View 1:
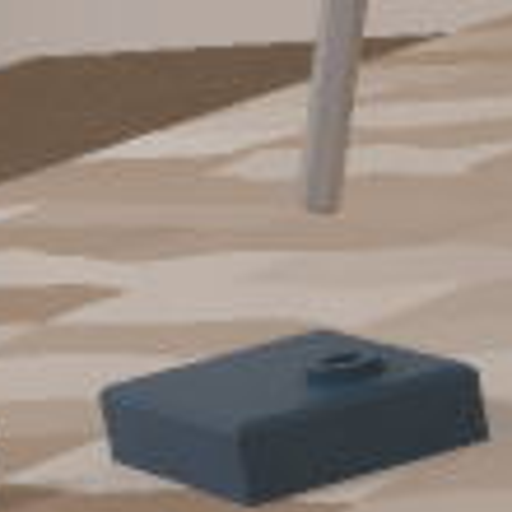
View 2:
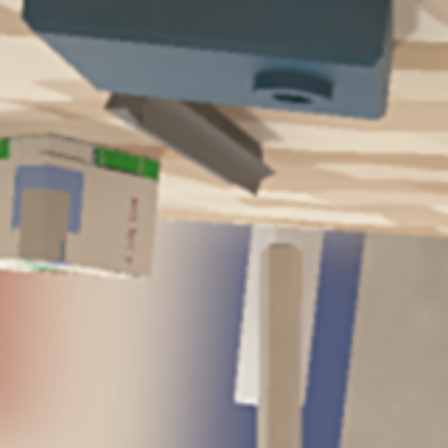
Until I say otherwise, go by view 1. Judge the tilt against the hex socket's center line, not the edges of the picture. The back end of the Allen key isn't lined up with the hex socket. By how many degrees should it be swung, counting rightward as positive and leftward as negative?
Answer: -18.3°
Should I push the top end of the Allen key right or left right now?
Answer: Left
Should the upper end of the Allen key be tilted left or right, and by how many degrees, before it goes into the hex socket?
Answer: Left, 18.3 degrees
